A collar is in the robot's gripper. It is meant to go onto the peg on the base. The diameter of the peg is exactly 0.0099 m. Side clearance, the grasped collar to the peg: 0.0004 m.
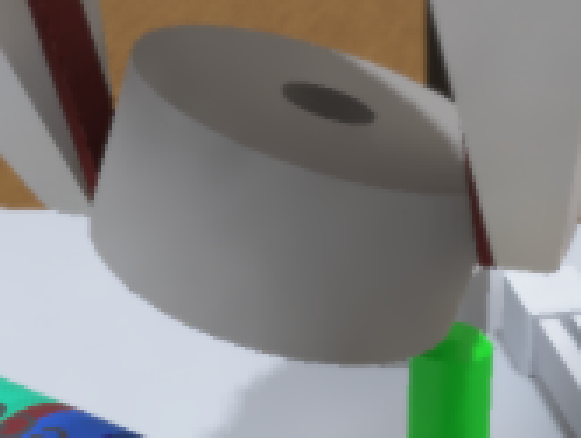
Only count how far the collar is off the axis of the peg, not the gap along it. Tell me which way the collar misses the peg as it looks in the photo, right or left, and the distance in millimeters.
Left, 20.3 millimeters
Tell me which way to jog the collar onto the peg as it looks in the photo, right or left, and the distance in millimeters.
Right, 20.3 millimeters
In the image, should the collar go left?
No
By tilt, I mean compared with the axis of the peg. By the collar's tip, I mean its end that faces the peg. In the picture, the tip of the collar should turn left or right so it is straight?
right
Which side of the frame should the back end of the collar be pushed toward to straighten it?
Left
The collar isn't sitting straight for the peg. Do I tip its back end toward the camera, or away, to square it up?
Away
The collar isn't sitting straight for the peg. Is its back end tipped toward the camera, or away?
Toward
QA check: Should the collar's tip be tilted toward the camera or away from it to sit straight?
The tip should be tilted 7° toward the camera.
